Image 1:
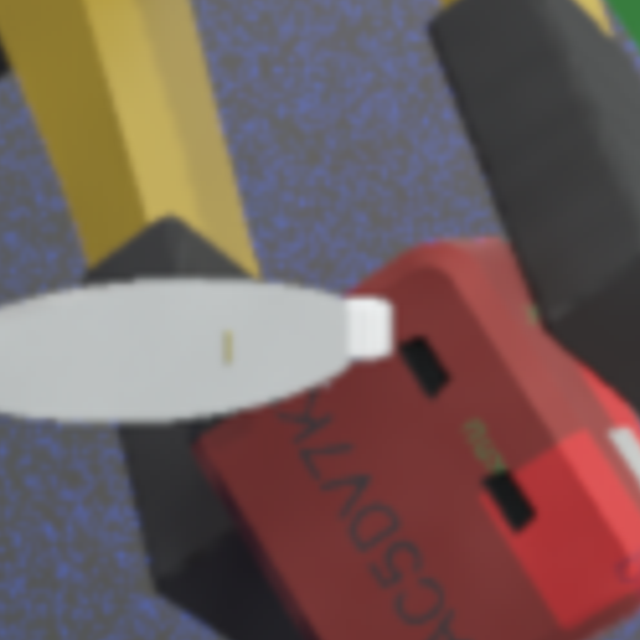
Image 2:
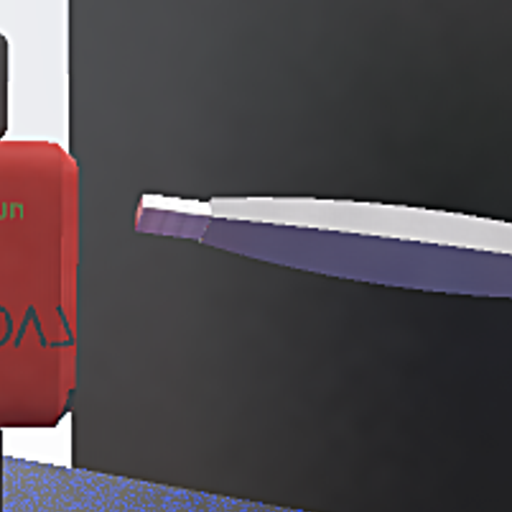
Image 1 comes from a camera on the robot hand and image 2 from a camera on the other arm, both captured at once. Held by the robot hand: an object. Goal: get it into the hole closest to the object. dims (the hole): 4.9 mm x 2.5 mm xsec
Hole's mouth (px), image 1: (424, 365)
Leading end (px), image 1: (378, 328)
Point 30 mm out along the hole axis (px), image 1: (277, 385)
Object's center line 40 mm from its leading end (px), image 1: (74, 357)
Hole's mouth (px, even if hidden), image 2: (66, 215)
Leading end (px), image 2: (139, 211)
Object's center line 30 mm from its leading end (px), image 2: (433, 251)
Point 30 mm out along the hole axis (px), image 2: (355, 218)
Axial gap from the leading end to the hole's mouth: 7 mm
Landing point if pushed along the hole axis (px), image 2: (72, 210)
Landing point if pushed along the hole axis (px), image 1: (408, 325)
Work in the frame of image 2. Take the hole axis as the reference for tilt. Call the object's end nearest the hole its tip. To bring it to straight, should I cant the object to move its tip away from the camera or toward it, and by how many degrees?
Tip toward the camera, 3.7°
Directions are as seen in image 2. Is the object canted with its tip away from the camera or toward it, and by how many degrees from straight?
Tip away from the camera, 3.7°
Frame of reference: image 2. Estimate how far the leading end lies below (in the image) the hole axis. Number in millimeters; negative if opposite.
0
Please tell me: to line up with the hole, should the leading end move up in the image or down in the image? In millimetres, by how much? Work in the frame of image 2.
0 mm
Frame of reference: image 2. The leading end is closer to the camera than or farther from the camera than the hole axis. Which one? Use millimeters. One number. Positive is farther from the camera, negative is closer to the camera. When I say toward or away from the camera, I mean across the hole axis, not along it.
-3
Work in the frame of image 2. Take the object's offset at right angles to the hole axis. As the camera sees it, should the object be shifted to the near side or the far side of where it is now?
the far side
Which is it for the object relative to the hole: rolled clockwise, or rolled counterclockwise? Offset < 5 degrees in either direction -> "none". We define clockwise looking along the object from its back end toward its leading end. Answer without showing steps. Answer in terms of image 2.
Clockwise
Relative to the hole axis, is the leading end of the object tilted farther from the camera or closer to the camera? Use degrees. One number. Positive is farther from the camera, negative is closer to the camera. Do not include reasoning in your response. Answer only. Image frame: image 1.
-7.9
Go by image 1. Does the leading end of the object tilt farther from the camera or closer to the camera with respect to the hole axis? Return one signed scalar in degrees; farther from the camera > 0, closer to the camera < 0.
-7.9
